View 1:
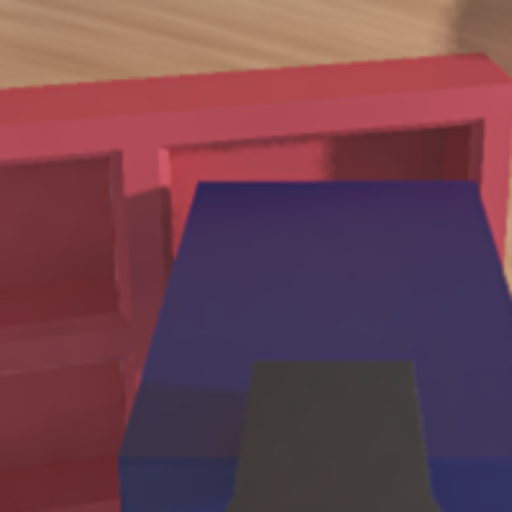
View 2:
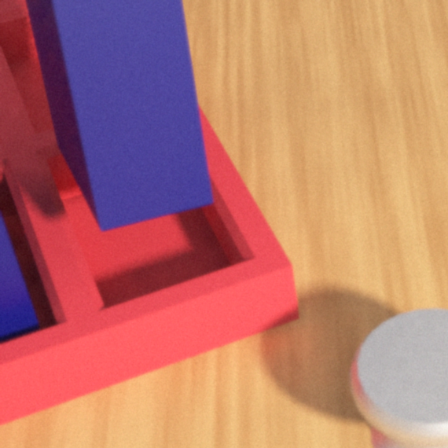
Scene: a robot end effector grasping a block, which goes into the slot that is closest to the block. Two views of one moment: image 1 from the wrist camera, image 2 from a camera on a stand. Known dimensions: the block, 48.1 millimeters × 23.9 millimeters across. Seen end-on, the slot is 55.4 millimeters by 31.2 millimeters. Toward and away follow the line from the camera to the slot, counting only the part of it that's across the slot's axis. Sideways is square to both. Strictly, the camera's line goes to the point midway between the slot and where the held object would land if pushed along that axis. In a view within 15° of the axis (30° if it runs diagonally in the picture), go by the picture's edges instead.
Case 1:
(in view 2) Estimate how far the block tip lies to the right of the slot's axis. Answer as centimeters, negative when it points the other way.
-0.02
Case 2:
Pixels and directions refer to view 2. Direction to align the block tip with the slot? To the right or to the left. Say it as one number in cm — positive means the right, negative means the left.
0.02
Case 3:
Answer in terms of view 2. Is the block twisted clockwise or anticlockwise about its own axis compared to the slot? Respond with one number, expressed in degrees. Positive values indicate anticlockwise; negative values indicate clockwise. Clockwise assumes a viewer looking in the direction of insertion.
0
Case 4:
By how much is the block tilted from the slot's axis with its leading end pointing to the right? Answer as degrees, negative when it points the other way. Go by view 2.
-3
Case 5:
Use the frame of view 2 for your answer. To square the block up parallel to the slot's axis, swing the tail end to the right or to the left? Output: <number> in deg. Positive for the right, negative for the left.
-3
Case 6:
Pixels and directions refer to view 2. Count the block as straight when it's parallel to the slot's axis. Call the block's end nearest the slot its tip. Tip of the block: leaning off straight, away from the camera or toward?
Toward
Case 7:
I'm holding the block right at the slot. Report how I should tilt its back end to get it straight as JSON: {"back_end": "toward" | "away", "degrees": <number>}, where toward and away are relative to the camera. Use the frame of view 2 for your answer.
{"back_end": "toward", "degrees": 14}
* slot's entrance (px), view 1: [326, 219]
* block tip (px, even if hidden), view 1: [336, 242]
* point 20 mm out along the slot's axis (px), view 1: [353, 275]
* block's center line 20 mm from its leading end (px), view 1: [337, 296]
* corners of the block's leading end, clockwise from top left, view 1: [201, 182], [472, 182], [468, 301], [205, 301]
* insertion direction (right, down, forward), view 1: [-0.23, -0.34, 0.91]
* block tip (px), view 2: [131, 174]
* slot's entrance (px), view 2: [138, 201]
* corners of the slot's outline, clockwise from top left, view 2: [43, 152], [168, 115], [244, 255], [103, 302]
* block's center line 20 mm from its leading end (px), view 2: [115, 90]
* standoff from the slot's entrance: 0.81 cm
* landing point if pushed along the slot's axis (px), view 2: [137, 201]
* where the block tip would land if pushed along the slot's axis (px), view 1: [326, 220]
